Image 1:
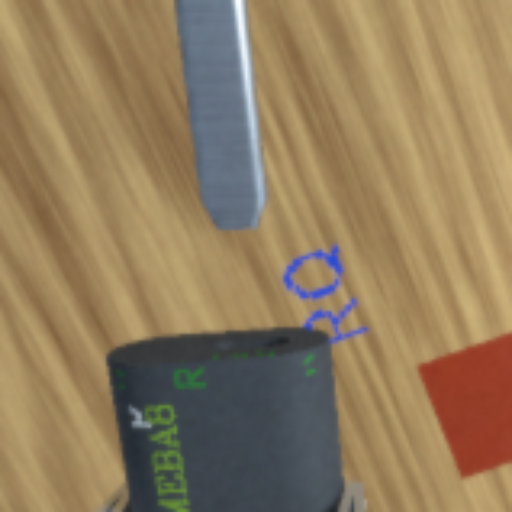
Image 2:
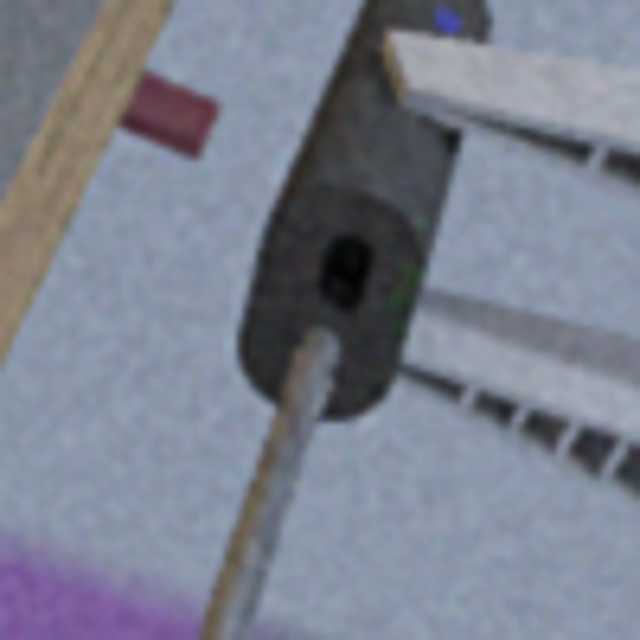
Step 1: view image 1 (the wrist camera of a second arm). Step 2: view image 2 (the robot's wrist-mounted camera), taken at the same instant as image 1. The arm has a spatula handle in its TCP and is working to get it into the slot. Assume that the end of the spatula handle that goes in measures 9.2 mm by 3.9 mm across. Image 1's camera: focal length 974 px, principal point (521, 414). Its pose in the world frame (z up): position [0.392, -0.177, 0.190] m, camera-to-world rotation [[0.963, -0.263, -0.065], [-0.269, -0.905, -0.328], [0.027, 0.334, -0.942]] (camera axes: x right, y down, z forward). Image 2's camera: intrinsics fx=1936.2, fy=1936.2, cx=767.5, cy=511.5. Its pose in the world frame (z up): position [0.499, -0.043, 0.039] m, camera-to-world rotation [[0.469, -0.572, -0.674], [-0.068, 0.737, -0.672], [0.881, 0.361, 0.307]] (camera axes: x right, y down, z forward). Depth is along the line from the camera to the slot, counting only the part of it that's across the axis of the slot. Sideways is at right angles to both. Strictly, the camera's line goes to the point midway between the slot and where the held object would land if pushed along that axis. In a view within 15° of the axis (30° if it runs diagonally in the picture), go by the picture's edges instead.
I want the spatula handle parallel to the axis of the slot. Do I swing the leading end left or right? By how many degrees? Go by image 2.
0 degrees
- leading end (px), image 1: (238, 228)
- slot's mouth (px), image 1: (252, 343)
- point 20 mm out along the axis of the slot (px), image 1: (235, 200)
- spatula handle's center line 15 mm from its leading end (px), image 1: (224, 114)
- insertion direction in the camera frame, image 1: [0.03, 0.95, 0.31]
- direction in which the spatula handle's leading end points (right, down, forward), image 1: [0.03, 0.95, 0.31]
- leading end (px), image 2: (319, 350)
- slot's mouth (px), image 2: (344, 276)
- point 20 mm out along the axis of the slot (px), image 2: (312, 367)
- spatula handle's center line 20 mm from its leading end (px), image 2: (283, 455)
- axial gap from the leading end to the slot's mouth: 16.2 mm
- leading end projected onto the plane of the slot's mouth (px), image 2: (344, 276)
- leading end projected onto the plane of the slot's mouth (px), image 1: (252, 343)
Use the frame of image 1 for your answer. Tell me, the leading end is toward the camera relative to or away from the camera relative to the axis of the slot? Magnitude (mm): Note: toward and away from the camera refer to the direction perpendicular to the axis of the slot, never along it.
0.0 mm
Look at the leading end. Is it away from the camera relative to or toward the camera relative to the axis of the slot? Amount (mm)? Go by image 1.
0.0 mm
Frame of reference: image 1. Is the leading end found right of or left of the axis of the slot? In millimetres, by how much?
0.1 mm left
